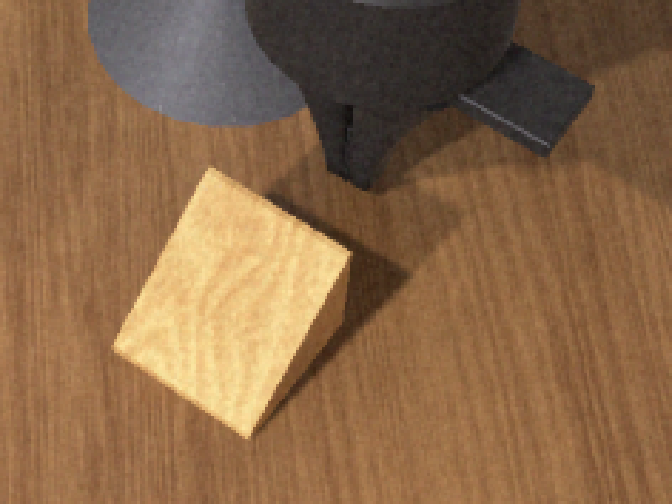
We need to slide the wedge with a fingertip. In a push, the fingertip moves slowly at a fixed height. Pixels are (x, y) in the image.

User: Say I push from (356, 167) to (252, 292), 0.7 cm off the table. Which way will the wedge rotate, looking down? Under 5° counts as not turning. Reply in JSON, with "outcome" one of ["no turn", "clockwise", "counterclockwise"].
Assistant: {"outcome": "no turn"}
